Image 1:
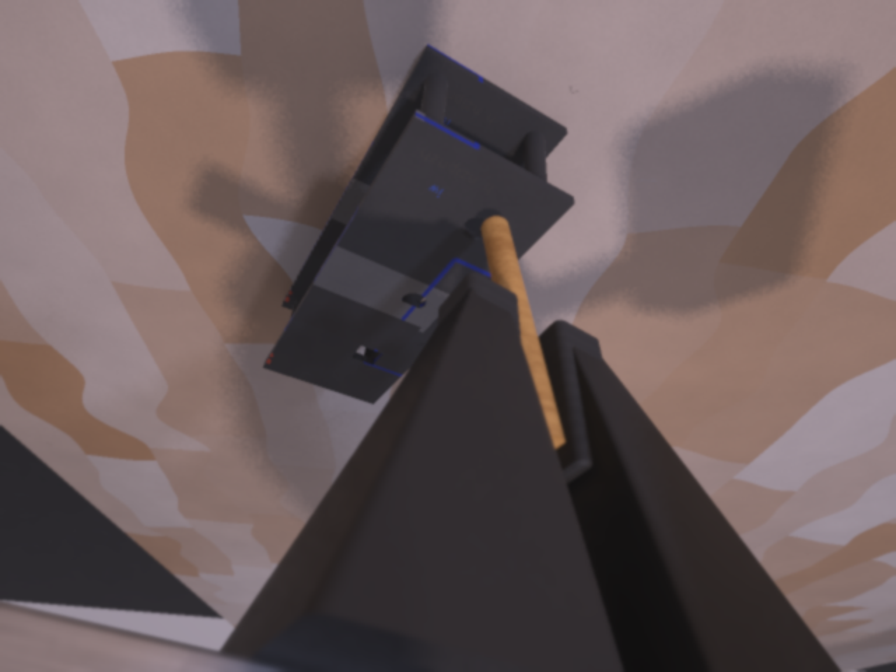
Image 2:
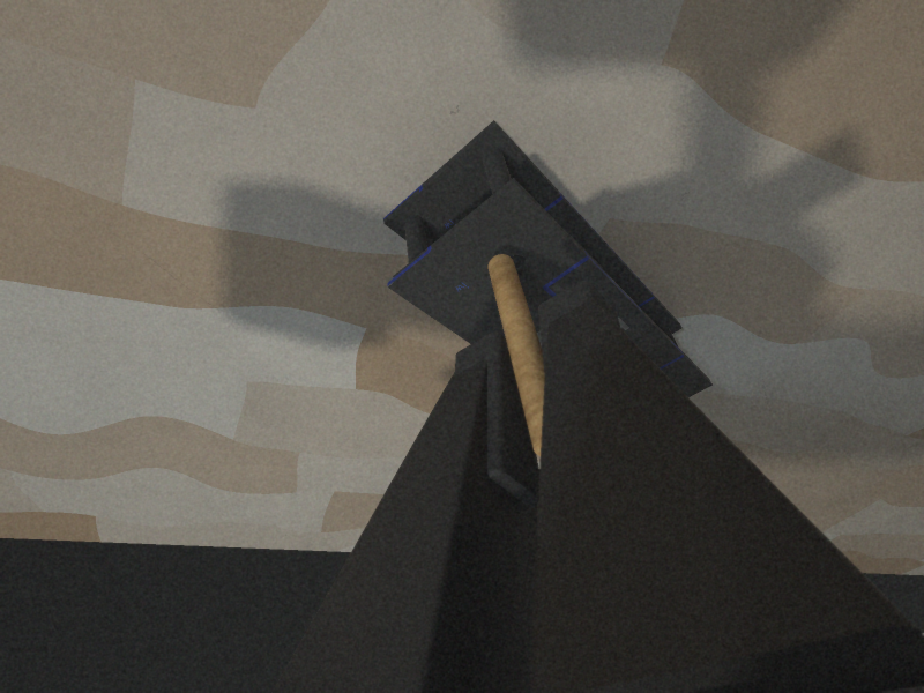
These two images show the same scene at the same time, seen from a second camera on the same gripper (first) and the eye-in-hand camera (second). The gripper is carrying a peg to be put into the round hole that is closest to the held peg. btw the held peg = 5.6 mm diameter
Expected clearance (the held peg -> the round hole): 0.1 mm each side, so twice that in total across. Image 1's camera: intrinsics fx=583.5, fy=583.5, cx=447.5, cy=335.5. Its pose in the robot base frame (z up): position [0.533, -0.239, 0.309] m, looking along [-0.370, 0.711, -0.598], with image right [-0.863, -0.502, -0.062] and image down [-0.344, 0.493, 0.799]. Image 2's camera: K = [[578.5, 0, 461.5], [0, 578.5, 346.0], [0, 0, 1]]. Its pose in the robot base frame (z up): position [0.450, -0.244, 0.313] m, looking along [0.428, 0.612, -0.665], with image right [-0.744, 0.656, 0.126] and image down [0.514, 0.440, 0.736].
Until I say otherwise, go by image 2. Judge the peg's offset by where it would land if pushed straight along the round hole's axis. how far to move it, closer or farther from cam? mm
farther, 6.4 mm
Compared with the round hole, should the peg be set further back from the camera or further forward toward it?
Further back
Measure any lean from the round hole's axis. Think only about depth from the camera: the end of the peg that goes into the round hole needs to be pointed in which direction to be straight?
Toward the camera
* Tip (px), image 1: [494, 227]
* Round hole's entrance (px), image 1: [476, 228]
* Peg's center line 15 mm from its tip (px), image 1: [506, 276]
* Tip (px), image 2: [501, 265]
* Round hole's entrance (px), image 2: [514, 266]
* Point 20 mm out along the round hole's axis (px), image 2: [533, 328]
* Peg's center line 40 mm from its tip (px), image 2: [537, 391]
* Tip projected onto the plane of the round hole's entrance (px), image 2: [496, 248]
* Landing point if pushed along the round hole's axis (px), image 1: [495, 208]
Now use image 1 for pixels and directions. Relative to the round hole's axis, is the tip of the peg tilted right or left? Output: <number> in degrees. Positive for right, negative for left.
-9
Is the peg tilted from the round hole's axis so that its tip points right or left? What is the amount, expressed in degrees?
Left, 9°
